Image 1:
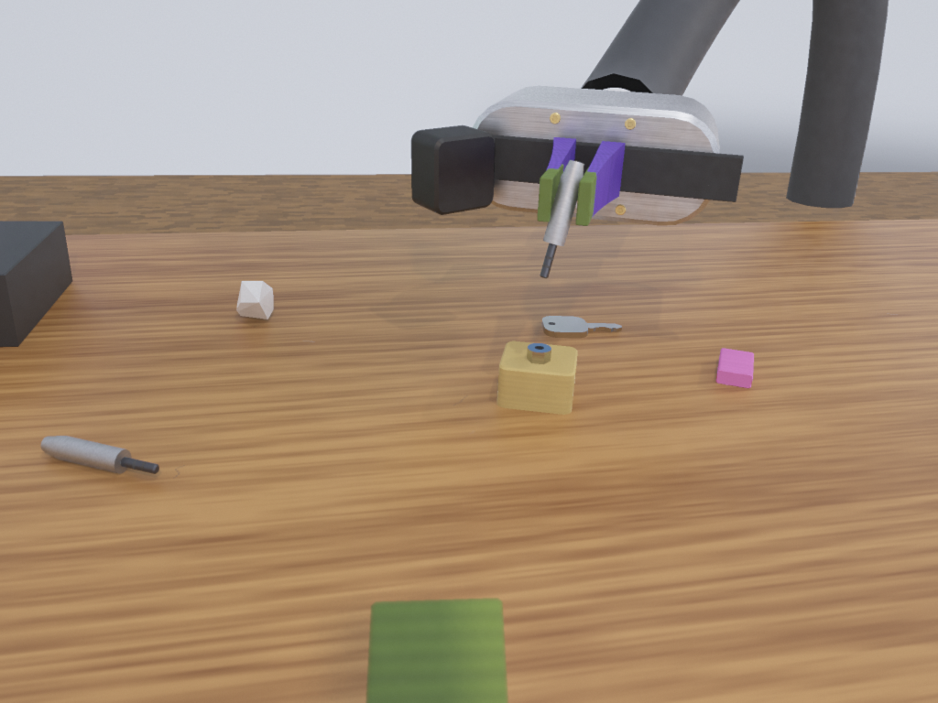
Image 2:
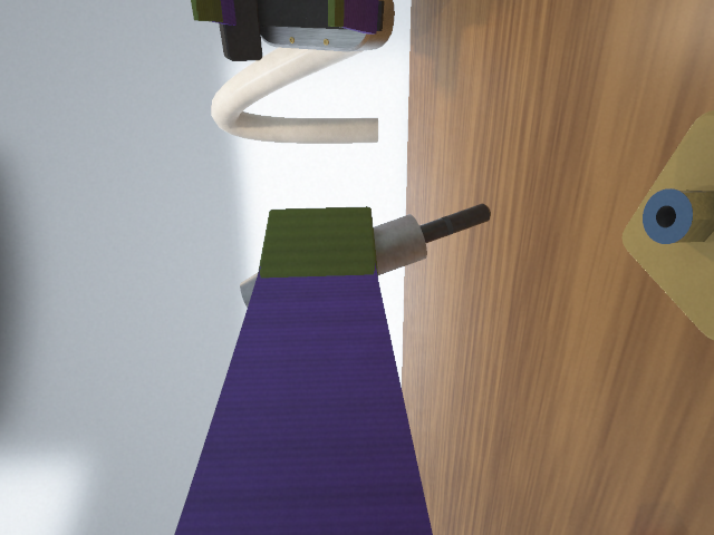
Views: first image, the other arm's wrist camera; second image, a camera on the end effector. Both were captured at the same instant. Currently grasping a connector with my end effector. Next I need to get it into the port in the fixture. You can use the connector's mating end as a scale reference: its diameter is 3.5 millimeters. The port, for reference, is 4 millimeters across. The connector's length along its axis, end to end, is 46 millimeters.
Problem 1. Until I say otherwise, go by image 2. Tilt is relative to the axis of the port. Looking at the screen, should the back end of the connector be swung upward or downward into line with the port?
upward

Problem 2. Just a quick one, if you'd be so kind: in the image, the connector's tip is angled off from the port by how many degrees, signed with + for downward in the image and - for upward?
-17°

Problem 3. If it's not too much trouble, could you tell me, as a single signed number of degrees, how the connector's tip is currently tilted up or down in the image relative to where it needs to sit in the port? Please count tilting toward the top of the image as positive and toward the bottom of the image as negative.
+17°

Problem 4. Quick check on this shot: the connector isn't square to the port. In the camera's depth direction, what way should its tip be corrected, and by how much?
Toward the camera, 4°

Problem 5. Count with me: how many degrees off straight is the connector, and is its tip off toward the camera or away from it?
4 degrees, away from the camera.

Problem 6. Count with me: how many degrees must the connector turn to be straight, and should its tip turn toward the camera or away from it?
4 degrees, toward the camera.

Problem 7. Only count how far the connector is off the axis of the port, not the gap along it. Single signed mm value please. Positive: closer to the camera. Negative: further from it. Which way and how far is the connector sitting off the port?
-2.3

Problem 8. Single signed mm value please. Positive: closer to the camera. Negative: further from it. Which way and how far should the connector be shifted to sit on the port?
2.3

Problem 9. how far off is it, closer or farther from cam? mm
farther, 2.3 mm

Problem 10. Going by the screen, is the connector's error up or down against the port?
The error is up on the screen.

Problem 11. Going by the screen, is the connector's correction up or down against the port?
The correction is down on the screen.
